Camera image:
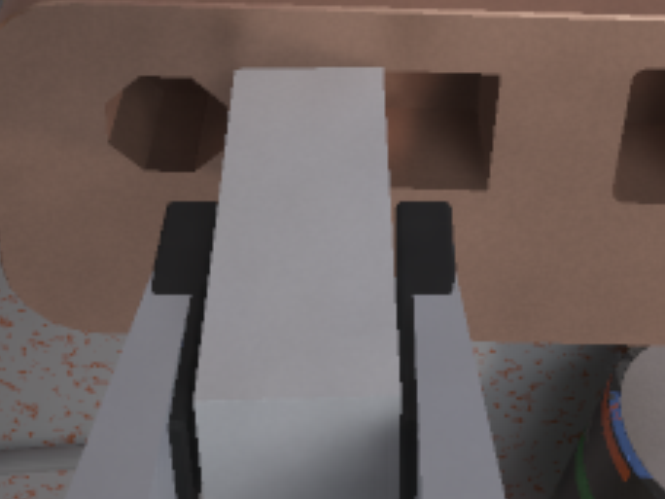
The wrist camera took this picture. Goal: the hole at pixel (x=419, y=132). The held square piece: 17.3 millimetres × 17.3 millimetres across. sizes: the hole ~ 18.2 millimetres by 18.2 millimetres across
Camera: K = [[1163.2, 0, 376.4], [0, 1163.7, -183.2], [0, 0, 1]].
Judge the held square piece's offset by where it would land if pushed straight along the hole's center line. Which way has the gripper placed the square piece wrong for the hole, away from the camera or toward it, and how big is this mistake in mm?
Toward the camera, 1.4 mm.
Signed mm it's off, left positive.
13.1 mm
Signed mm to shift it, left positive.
-13.1 mm
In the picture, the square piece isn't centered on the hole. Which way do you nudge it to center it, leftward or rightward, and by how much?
Rightward, 13.1 mm
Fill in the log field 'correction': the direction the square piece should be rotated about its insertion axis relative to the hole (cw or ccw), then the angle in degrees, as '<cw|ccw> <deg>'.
cw 3
